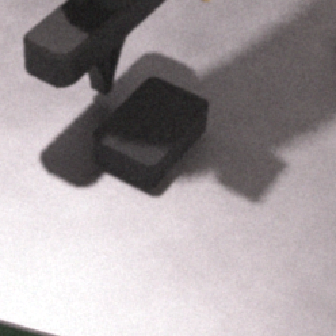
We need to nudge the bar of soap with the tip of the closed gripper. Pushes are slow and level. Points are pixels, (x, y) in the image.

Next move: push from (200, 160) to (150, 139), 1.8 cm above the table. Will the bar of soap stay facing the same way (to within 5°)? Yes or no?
No
